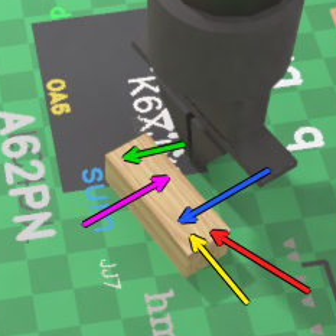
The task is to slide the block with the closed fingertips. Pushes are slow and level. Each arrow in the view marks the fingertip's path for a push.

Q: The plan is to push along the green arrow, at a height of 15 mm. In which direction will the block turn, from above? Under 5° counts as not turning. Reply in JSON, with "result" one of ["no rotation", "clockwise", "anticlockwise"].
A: {"result": "anticlockwise"}
